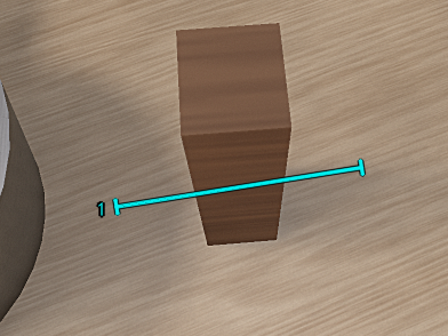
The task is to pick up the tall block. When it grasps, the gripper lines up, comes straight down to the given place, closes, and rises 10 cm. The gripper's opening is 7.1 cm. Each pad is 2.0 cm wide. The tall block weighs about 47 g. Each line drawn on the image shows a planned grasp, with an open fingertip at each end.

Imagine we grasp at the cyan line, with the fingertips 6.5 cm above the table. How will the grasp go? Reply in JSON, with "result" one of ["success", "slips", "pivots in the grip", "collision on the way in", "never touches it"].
{"result": "success"}
